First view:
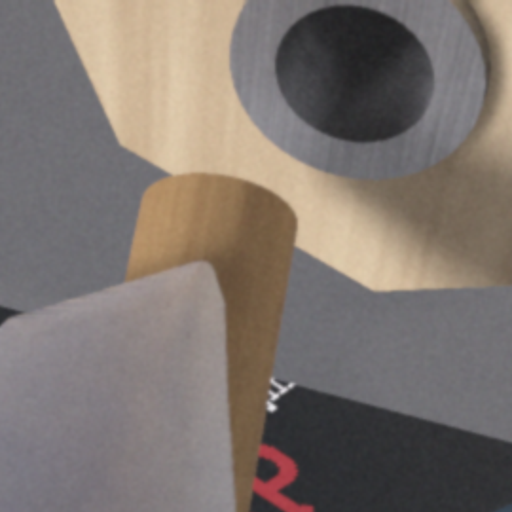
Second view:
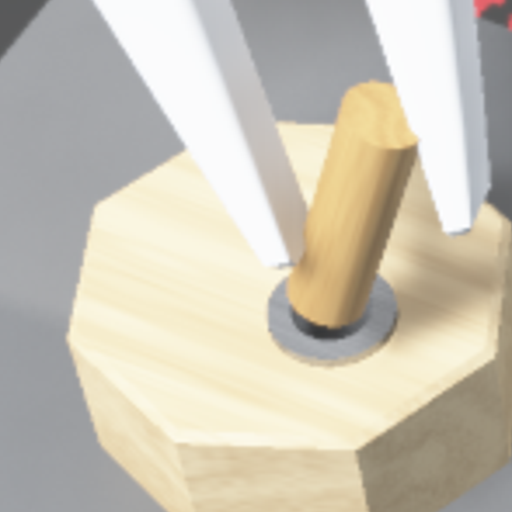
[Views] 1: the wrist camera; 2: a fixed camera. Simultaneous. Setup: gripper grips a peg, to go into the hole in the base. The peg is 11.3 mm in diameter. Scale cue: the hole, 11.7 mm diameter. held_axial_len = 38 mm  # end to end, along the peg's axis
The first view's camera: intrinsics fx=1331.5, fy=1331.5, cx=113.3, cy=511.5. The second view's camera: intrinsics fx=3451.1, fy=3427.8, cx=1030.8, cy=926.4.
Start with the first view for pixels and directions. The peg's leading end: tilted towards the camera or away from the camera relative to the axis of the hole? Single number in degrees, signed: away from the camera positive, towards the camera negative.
-15.1
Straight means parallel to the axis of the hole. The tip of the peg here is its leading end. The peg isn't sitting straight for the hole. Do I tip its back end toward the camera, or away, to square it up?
Toward
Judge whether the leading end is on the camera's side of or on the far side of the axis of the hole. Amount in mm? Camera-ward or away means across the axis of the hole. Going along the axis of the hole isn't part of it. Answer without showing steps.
Far side, 5.8 mm
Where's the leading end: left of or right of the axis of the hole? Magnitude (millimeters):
Left, 4.9 mm
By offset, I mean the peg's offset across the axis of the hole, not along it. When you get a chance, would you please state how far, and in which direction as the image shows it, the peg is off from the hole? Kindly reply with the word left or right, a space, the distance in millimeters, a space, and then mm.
left 4.9 mm
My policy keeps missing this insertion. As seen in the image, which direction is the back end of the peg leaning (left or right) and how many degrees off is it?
Right, 11.5 degrees
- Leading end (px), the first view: (219, 215)
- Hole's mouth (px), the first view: (353, 77)
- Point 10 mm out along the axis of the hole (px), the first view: (316, 167)
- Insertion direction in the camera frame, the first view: [0.34, -0.79, 0.51]
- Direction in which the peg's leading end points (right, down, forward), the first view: [0.19, -0.94, 0.27]
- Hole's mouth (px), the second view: (331, 309)
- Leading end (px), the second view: (326, 294)
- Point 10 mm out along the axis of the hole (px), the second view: (321, 263)
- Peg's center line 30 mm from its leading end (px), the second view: (371, 156)
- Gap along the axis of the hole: 12.0 mm
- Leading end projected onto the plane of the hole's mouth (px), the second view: (338, 349)
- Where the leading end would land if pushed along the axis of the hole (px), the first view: (267, 109)
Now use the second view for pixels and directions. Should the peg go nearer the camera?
No
